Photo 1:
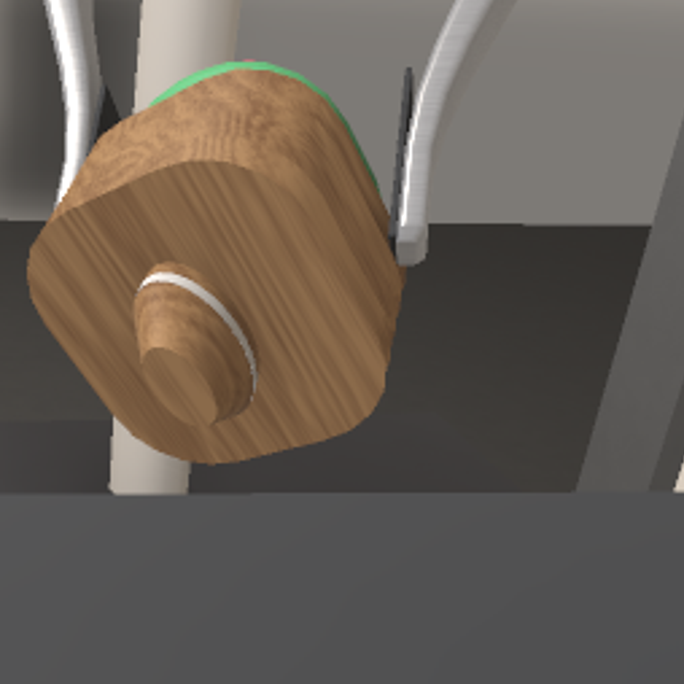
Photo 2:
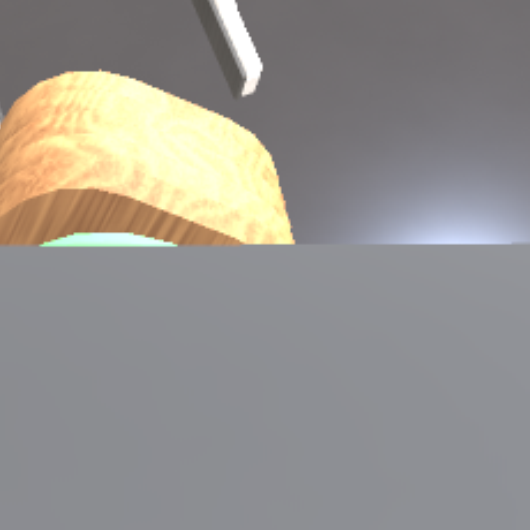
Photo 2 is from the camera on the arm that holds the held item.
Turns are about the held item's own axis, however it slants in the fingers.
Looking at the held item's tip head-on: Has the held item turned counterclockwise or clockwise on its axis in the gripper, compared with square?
Counterclockwise
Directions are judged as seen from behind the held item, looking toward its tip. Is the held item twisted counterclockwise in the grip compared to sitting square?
No
